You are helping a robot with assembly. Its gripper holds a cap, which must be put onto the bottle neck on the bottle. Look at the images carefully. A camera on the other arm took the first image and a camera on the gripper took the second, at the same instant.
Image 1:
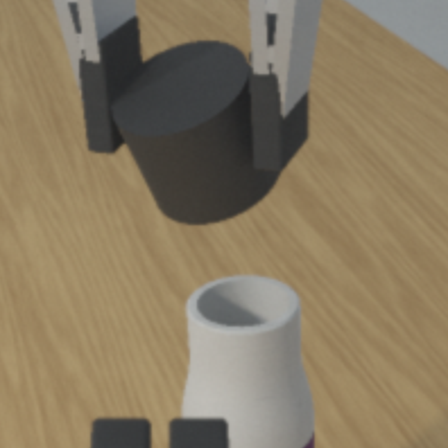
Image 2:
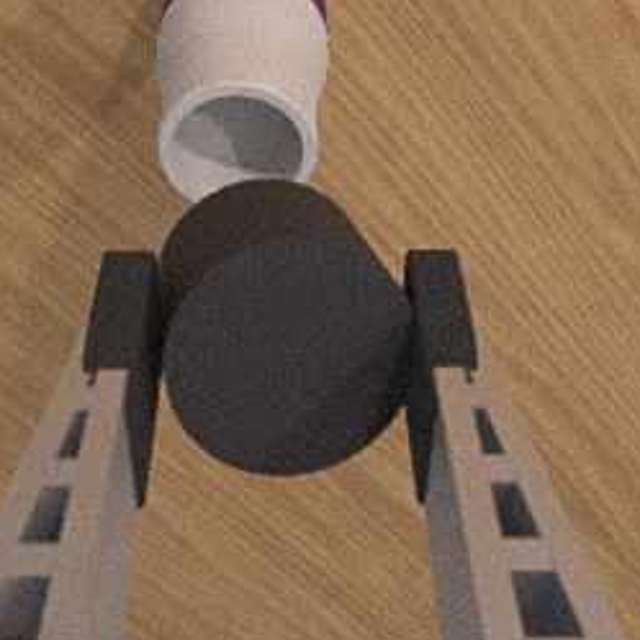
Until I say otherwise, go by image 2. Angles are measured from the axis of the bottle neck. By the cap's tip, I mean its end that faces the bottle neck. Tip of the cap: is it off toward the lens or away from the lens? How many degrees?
Away from the lens, 21°
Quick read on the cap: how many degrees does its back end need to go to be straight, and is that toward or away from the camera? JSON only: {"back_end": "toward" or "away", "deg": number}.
{"back_end": "away", "deg": 21}
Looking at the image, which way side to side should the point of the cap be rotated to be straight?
Right
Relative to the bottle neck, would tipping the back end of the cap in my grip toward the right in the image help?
No
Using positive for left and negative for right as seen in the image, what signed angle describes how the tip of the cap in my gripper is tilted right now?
8°
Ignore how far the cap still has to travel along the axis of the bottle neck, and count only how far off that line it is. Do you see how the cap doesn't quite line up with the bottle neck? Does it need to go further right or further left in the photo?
It needs to go further left.
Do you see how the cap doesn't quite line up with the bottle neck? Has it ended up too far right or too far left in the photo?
It's ended up too far right.
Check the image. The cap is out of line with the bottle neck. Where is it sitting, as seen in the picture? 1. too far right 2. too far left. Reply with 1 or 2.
1
